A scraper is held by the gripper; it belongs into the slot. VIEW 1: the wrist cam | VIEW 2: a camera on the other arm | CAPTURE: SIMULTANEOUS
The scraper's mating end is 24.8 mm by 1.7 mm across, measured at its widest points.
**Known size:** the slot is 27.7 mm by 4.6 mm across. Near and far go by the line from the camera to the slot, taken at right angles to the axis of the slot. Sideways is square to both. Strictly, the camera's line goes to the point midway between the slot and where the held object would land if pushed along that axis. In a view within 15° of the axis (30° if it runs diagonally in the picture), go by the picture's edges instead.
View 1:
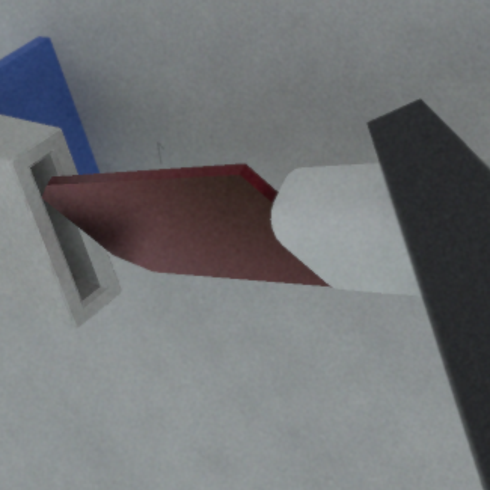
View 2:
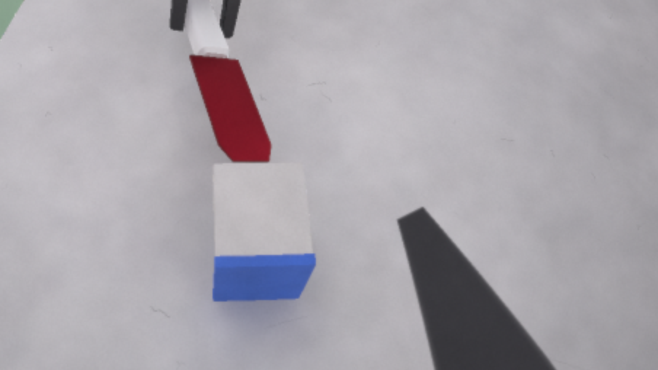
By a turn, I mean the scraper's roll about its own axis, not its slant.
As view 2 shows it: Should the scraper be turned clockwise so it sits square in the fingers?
no

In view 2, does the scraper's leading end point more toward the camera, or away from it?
toward
